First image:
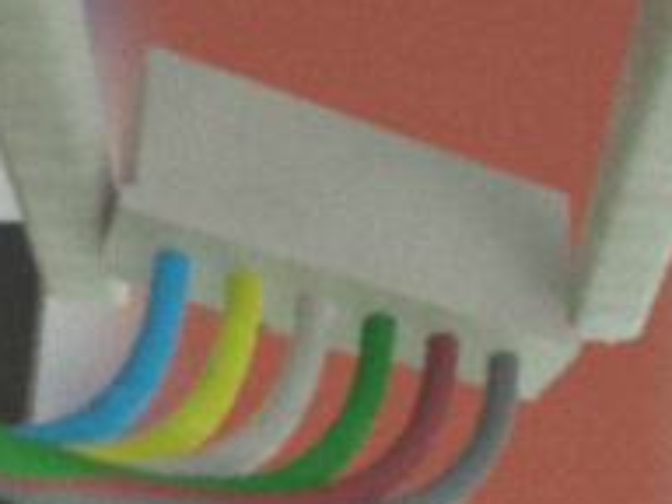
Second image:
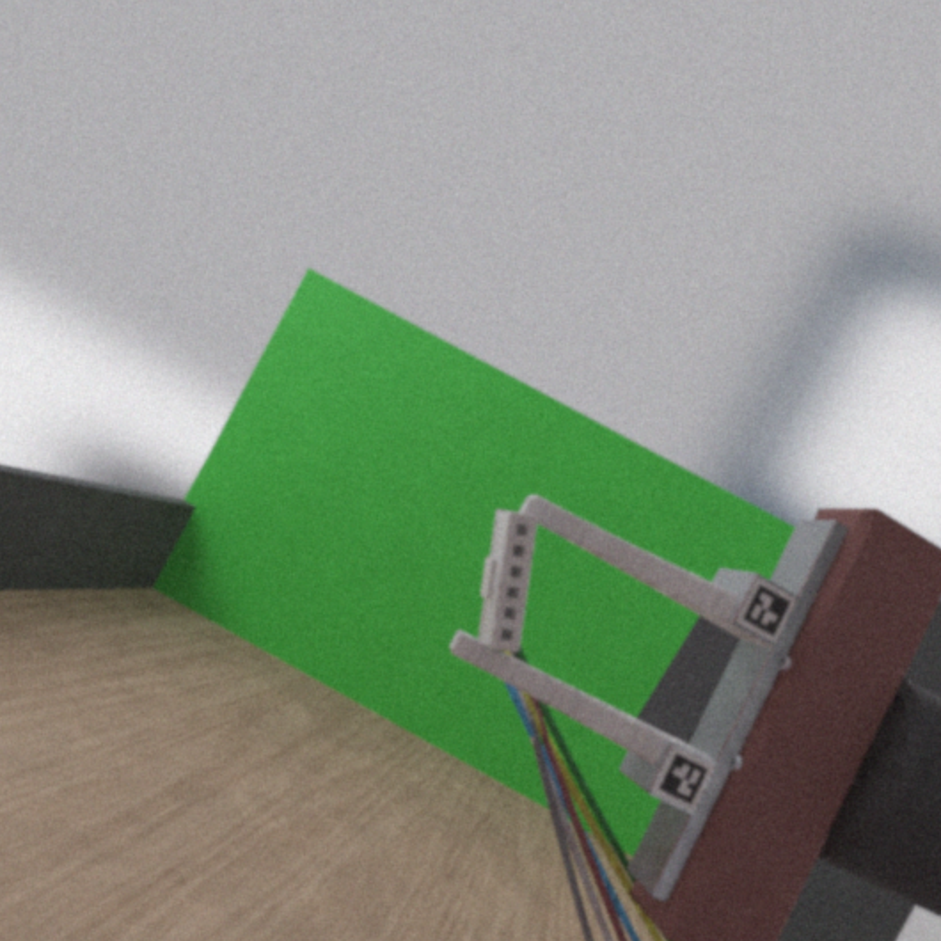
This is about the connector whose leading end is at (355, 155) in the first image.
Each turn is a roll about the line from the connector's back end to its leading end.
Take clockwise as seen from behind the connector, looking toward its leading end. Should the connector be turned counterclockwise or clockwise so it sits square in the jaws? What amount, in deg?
counterclockwise, 20°

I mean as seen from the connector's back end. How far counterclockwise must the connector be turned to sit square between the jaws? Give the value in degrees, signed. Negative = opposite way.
20

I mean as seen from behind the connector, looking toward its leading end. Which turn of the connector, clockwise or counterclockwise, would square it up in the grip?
counterclockwise

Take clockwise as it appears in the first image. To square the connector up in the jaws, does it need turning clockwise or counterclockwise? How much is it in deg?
counterclockwise, 20°

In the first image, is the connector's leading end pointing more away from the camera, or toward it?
away
